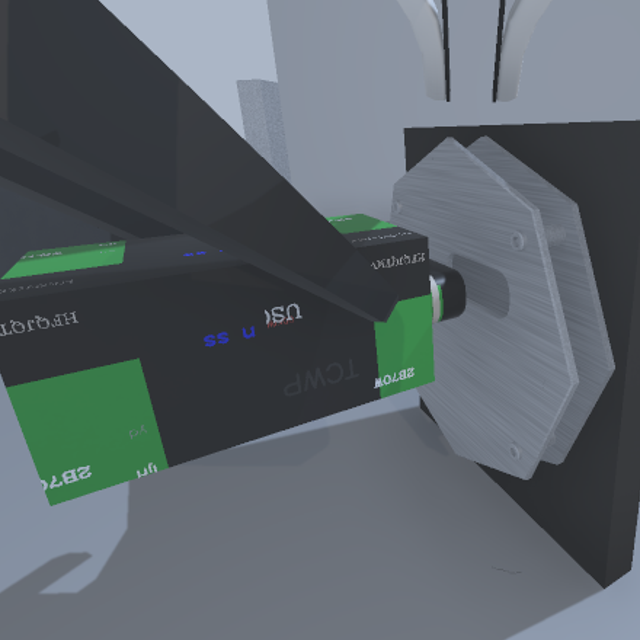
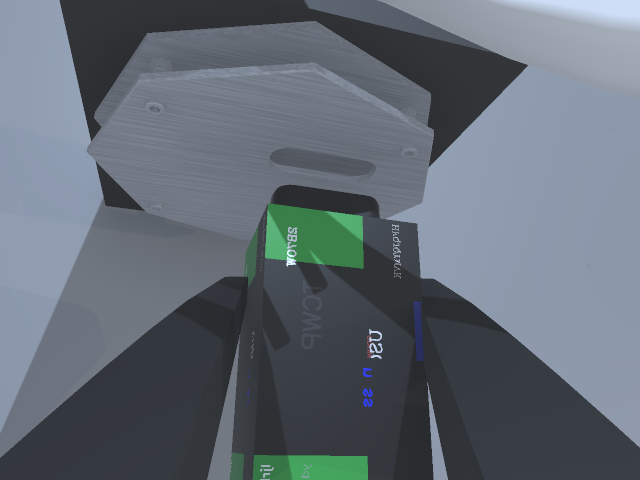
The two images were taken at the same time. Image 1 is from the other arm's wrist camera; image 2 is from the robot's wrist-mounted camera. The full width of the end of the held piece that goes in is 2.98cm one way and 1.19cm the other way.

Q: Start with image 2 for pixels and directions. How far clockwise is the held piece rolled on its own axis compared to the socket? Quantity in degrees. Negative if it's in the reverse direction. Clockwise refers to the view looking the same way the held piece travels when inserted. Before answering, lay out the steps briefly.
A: Across its tip, its midline runs from [274, 192] to [373, 206]
Matched to the socket, that would run from [274, 192] to [373, 206]
So it's rolled about 0°
=> 0
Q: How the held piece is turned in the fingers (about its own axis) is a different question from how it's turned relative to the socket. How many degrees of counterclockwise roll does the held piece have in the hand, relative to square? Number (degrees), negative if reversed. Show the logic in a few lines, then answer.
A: Across its tip, its midline runs from [274, 192] to [373, 206]
Square in the fingers, that would run from [273, 199] to [377, 199]
So it's rolled about 17° clockwise
=> -17
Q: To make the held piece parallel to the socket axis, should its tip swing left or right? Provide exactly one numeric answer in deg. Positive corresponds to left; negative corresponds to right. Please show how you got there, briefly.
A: Tip at [325, 199]
50 mm back along its center line: [323, 389]
If it were straight, that would be at [323, 389]
The difference has a component of 0.6 px right
At about 4.23 px/mm, that's 0.6 / 4.23 = 0.1 mm
Its tail end leans asin(0.1 / 50) = 0° that way
=> 0
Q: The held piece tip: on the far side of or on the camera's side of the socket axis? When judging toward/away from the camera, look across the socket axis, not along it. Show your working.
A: Image 2: tip at [325, 199], socket at [322, 166]
Image 1: tip at [436, 282], socket at [474, 284]
Let g be the gap along the axis, d the offset away from image 2's camera, and s the offset to the right in image 2
s ≈ 0.9 mm
In image 2 it looks 9.0 mm out along the axis: 0.86 g + 0.5 d = 9.0
In image 1 it looks -2.6 mm across the axis (down is positive): 1.0 d + 0.08 s = -2.6
Solving: g = 12.0 mm, d = -2.7 mm
=> camera's side
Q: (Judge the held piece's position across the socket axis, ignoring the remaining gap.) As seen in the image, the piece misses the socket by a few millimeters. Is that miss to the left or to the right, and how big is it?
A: To the right, 0.9 mm
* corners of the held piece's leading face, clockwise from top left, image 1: [410, 250], [465, 273], [466, 319], [412, 289]
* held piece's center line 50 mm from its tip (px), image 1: [225, 325]
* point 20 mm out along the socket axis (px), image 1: [409, 298]
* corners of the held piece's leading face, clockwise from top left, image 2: [278, 182], [381, 197], [366, 214], [270, 201]
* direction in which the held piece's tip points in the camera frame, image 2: [0.01, -0.93, 0.37]
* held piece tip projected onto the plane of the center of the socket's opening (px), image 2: [325, 161]
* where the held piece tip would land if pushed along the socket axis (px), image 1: [474, 274]
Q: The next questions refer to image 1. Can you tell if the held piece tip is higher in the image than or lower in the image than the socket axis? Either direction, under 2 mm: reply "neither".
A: higher
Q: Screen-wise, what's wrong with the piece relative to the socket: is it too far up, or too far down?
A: It's too far up on the screen.
